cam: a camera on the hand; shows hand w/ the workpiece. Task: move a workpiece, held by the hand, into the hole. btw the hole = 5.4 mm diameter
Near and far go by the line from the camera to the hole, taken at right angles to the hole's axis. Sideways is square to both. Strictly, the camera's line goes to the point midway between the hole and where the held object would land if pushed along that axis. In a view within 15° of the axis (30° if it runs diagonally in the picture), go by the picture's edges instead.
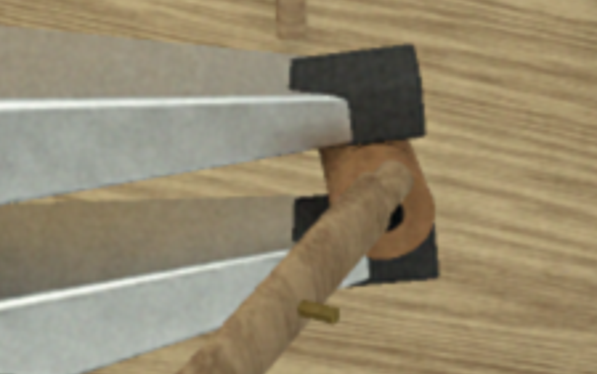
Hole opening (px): (384, 215)
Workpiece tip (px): (396, 176)
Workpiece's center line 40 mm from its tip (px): (234, 360)
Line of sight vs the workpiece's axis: 41 degrees
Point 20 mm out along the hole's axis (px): (409, 294)
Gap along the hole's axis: 1.5 mm
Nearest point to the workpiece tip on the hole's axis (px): (386, 220)
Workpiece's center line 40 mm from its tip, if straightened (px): (459, 354)
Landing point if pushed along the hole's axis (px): (394, 171)

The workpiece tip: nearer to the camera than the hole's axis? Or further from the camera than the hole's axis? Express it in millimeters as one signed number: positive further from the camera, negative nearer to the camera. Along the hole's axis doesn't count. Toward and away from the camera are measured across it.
-5.8

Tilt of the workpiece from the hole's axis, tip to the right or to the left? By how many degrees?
Right, 35 degrees

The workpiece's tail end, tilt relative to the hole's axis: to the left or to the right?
Left
